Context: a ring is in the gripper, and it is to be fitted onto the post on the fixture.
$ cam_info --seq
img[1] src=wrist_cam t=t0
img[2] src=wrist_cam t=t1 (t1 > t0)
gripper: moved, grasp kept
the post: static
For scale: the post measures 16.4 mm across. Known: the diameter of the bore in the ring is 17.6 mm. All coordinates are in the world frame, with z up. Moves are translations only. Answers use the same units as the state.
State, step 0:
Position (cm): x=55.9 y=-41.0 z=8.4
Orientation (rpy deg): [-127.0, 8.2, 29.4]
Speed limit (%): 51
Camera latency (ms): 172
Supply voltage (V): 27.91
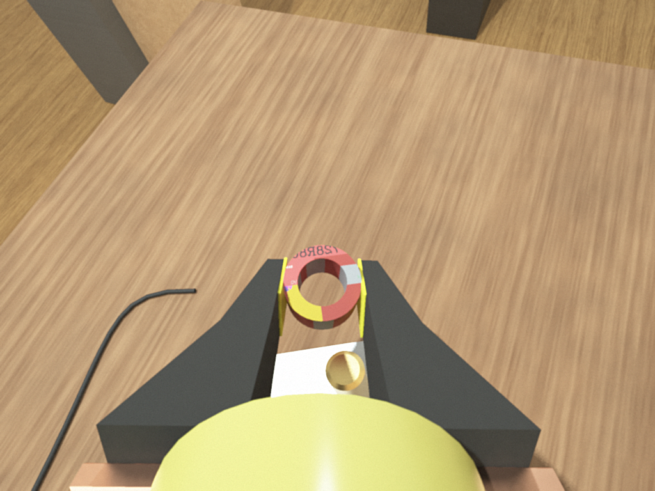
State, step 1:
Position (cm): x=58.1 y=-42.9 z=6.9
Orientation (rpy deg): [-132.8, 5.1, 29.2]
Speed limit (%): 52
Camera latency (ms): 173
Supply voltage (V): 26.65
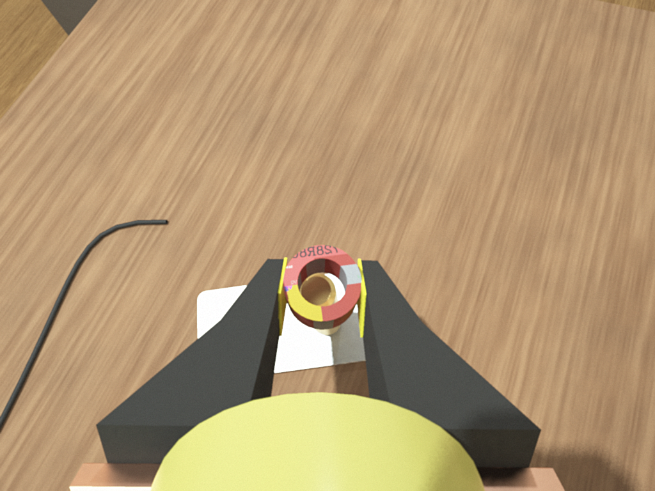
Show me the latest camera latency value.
173 ms
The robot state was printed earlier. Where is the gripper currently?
x=58.1 y=-42.9 z=6.9
